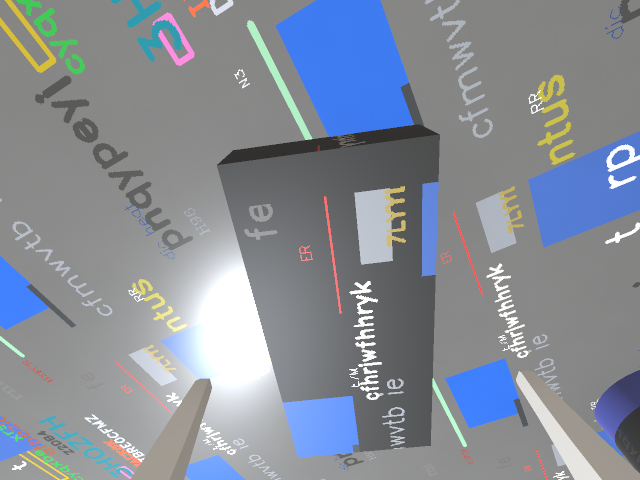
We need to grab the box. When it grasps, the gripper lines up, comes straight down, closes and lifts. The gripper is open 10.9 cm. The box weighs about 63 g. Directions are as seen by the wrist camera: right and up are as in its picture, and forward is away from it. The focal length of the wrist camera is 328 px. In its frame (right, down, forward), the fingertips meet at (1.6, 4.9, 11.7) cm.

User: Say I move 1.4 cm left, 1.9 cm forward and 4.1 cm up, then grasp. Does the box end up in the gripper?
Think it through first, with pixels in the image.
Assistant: Open fingertips: (192, 263) and (454, 257)
Their height above the table: 0.8 cm
Way in: clear.
The fingers overlap it by 1.4 cm from their tips.
Width at the pads: 7.1 cm
Once gripped, the pads press on it about 10° from head-on.
Weight: about 63 g
Center of mass: (347, 321), 3.1 cm horizontally from the middle of where it's gripped
The pads can hold that.
Answer: Yes

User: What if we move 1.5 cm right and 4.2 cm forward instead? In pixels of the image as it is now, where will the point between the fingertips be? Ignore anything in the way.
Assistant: (382, 342)

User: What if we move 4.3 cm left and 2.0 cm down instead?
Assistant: (242, 434)

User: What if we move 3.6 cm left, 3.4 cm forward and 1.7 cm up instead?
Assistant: (275, 310)
